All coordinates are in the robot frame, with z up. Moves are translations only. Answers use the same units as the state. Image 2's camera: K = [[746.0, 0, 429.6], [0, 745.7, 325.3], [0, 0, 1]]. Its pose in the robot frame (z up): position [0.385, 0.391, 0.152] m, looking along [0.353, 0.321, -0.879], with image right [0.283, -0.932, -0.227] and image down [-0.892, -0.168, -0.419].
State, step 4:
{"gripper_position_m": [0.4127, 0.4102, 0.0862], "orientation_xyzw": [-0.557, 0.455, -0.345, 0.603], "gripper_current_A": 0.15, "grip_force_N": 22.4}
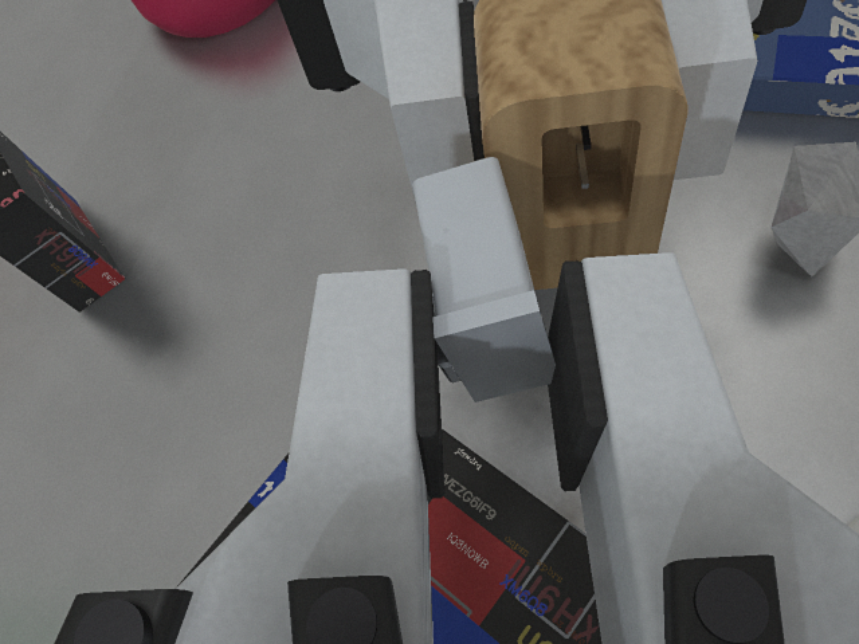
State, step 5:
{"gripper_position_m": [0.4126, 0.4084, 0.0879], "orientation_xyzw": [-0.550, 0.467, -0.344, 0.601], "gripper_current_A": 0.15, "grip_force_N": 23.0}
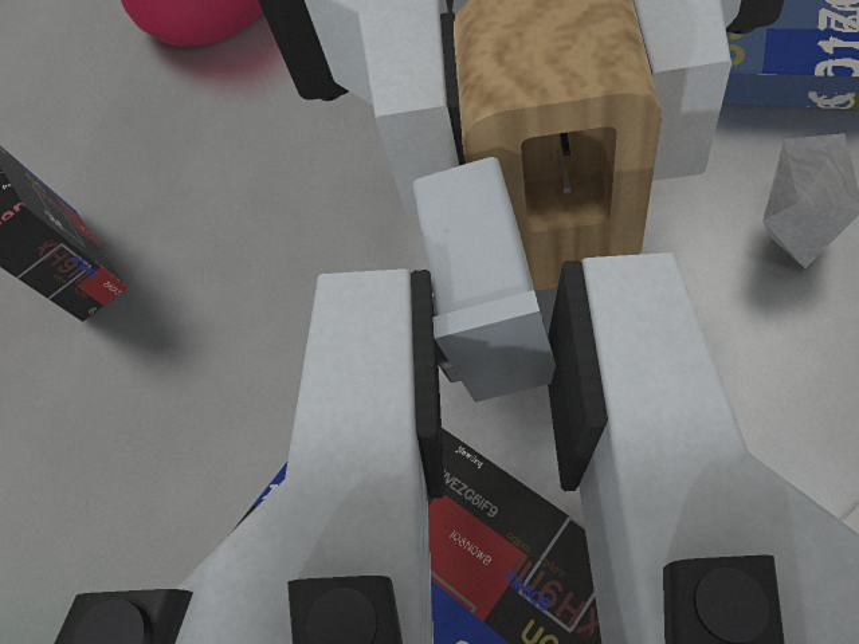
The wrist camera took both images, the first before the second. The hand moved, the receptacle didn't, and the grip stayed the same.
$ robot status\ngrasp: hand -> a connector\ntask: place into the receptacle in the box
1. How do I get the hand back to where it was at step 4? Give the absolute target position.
[0.4127, 0.4102, 0.0862]

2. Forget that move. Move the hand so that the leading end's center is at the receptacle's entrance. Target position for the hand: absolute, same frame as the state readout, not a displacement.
[0.4176, 0.3992, 0.0871]
